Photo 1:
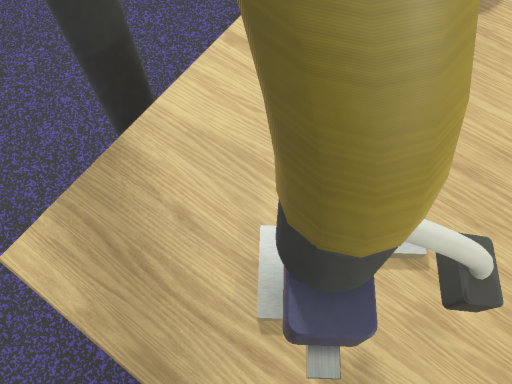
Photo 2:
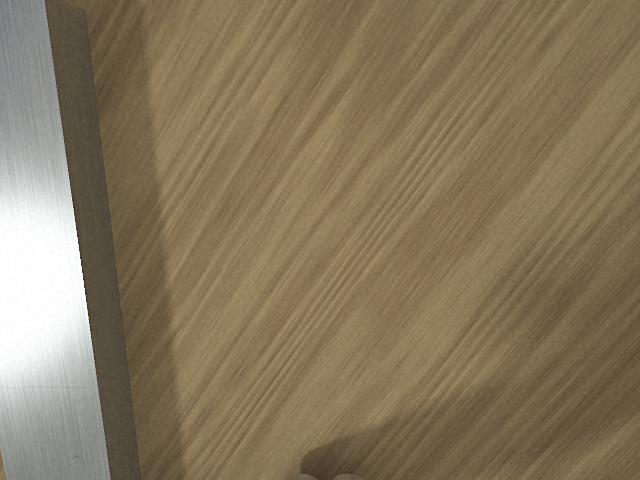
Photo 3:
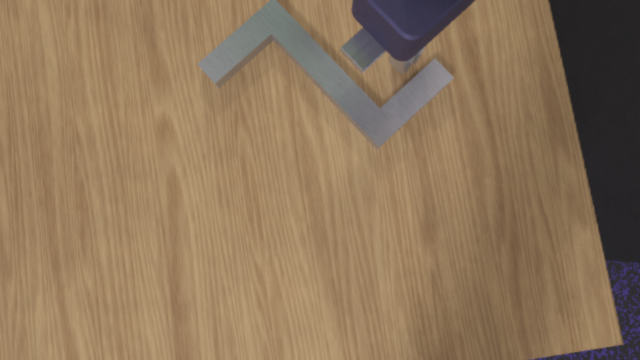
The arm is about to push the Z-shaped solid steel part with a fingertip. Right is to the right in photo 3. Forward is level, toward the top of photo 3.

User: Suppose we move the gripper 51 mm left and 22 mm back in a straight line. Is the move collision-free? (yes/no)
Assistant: no
